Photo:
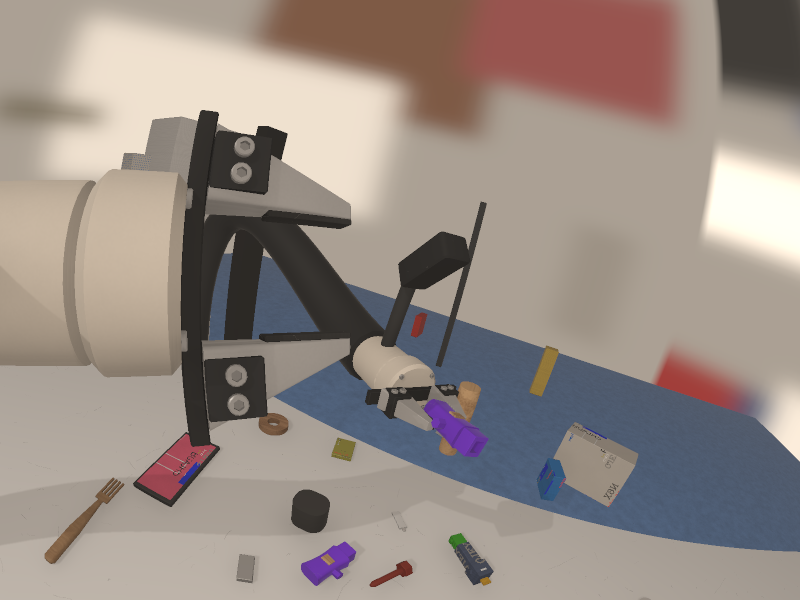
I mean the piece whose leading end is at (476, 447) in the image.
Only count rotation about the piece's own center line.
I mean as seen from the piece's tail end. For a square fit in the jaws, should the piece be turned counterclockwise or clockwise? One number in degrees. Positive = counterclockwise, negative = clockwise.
-16

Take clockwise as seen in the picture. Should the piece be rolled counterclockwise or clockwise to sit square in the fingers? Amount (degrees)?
Counterclockwise, 16 deg
